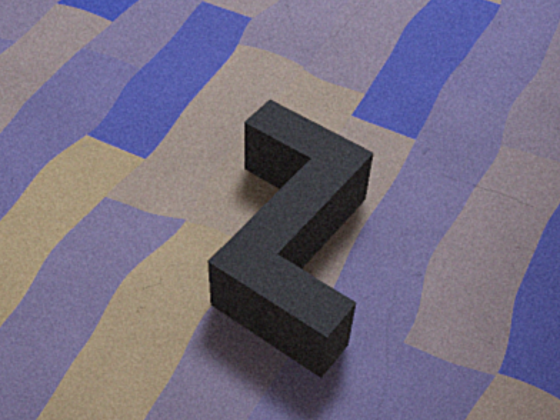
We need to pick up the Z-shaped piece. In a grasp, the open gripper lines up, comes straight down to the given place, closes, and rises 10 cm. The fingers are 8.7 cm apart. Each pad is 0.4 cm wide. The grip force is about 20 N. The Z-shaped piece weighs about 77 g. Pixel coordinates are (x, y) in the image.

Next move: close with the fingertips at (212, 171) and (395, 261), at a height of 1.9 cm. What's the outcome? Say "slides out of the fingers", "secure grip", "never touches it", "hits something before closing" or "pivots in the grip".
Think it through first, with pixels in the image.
Way in: clear.
The fingers overlap it by 1.0 cm from their tips.
Width at the pads: 1.8 cm
Once gripped, the pads press on it head-on.
Weight: about 77 g
Center of mass: (293, 227), 0.4 cm horizontally from the middle of where it's gripped
The pads can hold that.
Answer: secure grip
